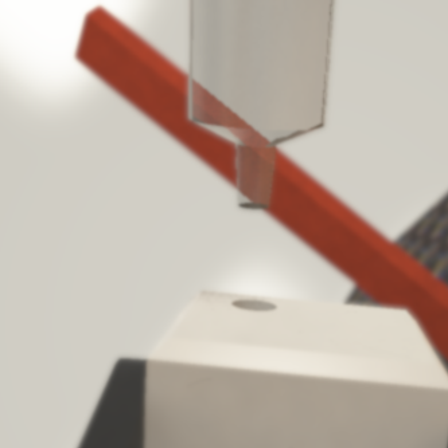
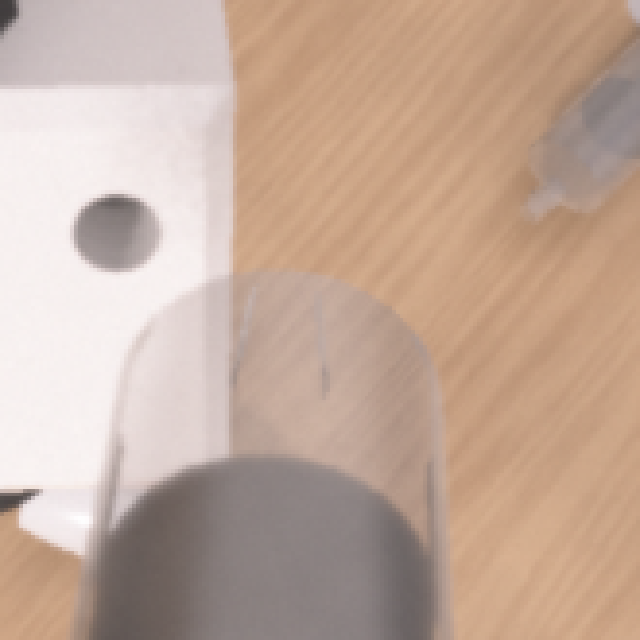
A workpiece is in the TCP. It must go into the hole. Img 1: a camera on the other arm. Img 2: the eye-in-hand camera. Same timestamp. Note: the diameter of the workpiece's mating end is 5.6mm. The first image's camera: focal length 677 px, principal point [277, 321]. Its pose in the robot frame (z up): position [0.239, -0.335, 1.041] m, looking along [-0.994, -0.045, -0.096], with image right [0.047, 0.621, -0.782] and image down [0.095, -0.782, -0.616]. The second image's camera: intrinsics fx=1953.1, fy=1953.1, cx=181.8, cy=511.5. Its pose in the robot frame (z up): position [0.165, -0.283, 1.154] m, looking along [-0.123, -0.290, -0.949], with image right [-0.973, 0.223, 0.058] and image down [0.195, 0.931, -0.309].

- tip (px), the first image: [253, 206]
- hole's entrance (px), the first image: [254, 305]
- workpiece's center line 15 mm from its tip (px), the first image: [258, 95]
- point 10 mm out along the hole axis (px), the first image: [260, 230]
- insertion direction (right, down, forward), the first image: [-0.09, 0.96, 0.26]
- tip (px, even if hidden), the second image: [285, 304]
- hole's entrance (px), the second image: [117, 233]
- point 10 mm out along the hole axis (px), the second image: [119, 317]
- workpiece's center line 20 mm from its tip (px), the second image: [271, 500]
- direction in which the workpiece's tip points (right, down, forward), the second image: [0.08, -0.60, 0.79]
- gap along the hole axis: 12 mm
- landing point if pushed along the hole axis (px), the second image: [269, 205]
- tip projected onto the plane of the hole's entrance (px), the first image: [246, 287]
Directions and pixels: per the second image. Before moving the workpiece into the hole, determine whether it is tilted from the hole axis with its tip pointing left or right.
right
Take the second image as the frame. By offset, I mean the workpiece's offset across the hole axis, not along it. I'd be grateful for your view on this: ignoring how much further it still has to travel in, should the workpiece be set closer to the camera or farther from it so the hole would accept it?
farther
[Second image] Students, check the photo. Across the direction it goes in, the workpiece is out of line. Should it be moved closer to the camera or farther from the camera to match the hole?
Farther
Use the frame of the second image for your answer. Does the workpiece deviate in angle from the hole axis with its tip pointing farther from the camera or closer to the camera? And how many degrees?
2° farther
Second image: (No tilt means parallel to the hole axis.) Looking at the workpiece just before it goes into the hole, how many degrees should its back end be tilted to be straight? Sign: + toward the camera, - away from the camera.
-2°
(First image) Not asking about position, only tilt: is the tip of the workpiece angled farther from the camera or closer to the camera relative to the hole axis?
farther
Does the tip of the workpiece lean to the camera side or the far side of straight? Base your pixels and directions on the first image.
It leans to the far side, by 7°.
